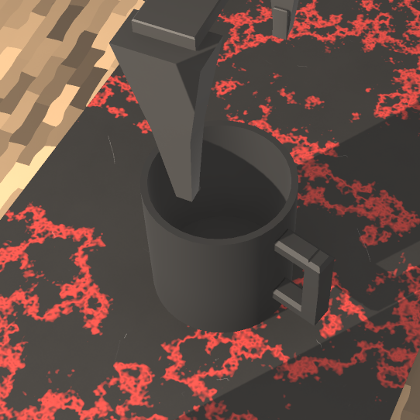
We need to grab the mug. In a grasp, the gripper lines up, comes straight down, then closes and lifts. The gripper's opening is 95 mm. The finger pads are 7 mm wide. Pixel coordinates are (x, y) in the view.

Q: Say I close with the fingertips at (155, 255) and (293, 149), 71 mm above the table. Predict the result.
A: It's held firmly, and lifts cleanly.
